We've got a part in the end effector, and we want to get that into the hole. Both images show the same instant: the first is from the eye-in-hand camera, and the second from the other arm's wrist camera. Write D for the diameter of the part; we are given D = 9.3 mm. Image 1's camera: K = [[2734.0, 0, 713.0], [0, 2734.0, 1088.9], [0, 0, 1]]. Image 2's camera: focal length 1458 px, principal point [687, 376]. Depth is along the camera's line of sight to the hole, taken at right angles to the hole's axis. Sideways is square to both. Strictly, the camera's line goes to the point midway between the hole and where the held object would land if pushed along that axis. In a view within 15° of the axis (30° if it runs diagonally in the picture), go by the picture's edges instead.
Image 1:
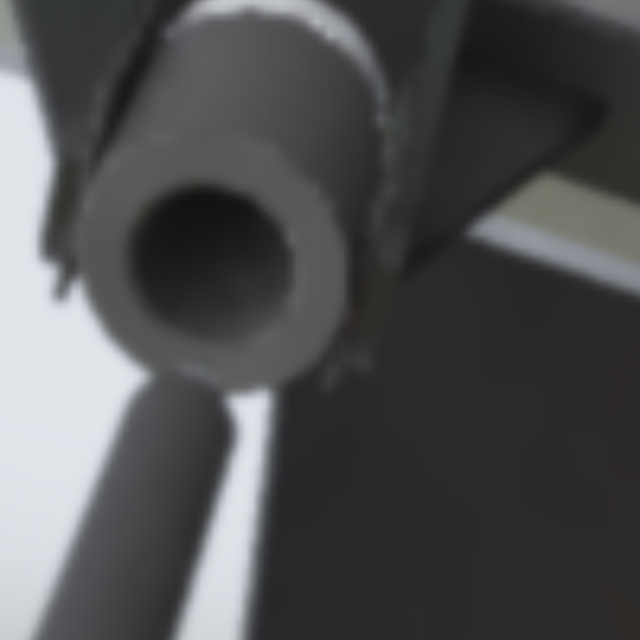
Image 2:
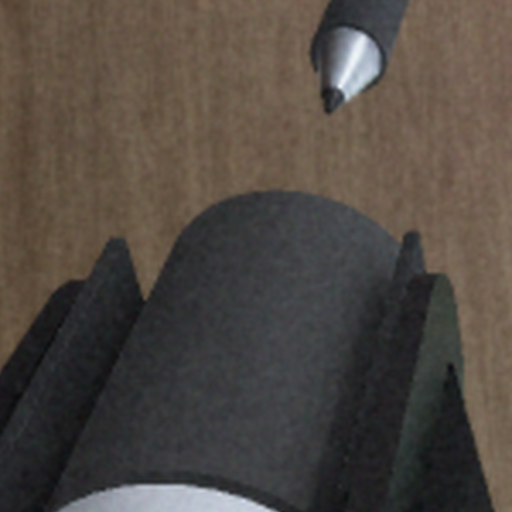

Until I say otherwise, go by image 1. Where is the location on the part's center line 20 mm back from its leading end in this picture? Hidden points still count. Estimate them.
[169, 461]
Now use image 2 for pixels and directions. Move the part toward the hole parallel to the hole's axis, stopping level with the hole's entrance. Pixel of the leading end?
[269, 264]
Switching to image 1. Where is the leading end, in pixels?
[203, 365]
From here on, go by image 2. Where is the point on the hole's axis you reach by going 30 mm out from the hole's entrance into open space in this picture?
[350, 149]
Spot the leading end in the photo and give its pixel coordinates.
[327, 111]
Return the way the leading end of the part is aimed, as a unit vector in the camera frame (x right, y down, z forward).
[0.01, 0.63, -0.78]
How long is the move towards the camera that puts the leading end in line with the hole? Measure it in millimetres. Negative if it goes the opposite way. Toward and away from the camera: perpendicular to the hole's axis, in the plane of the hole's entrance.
-2.8
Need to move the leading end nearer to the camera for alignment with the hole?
No
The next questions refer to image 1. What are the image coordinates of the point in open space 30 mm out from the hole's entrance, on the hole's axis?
[168, 395]
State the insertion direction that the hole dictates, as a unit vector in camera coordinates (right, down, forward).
[-0.02, -0.60, 0.80]
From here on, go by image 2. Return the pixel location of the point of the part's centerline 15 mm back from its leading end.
[350, 51]
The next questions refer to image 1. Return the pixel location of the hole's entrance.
[213, 268]
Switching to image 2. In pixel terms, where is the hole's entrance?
[299, 299]
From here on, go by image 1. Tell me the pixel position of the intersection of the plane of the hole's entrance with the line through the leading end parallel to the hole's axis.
[247, 234]
